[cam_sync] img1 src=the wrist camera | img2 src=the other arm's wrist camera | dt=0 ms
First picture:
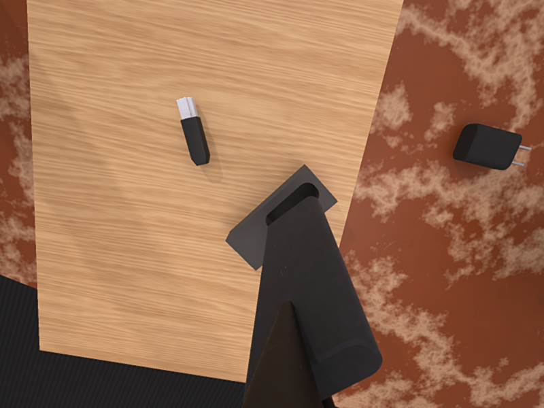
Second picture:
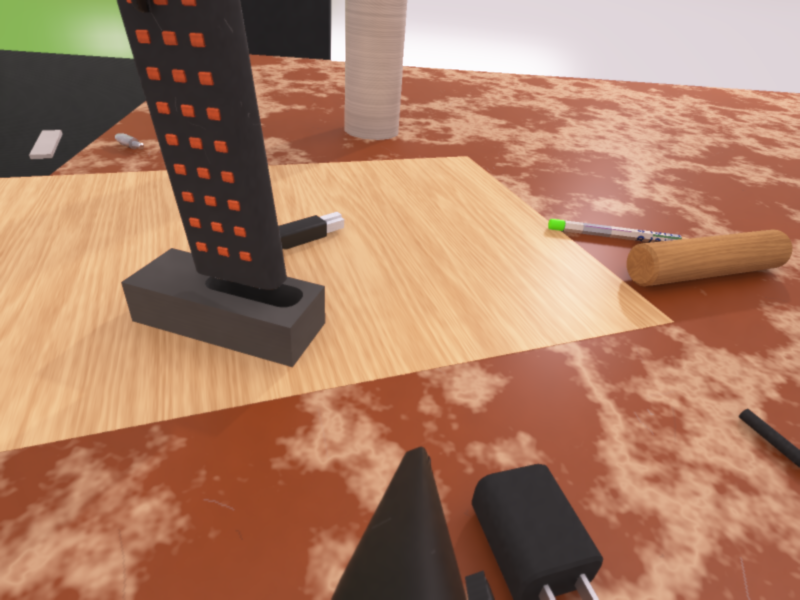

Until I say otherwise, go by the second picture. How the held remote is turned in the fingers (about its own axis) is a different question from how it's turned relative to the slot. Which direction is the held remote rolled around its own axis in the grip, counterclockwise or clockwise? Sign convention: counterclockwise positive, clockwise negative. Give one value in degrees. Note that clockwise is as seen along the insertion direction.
15.4

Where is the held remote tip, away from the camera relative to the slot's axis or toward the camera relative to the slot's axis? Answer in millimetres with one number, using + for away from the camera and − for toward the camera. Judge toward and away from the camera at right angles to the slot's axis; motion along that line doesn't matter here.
-2.1

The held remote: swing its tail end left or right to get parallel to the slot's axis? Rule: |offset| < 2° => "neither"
right

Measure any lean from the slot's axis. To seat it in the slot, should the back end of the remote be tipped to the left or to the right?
right

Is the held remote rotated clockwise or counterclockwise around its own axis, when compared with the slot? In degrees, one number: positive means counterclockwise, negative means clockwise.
-3.7

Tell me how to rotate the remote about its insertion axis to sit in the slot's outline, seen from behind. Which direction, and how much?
Counterclockwise, 3.7 degrees
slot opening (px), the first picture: [291, 207]
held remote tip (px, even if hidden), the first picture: [293, 217]
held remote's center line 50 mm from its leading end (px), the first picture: [296, 249]
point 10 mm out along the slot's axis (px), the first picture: [292, 211]
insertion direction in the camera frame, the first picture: [0.01, -0.25, 0.97]
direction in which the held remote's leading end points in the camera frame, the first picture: [0.04, -0.33, 0.94]
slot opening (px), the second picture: [254, 288]
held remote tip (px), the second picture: [241, 275]
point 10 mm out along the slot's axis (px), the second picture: [252, 270]
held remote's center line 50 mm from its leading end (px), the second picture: [217, 173]
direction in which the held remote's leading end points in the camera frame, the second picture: [0.01, 0.81, 0.59]
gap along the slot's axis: 9.6 mm
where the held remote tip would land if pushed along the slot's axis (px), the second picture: [243, 291]
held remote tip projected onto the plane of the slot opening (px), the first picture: [293, 214]
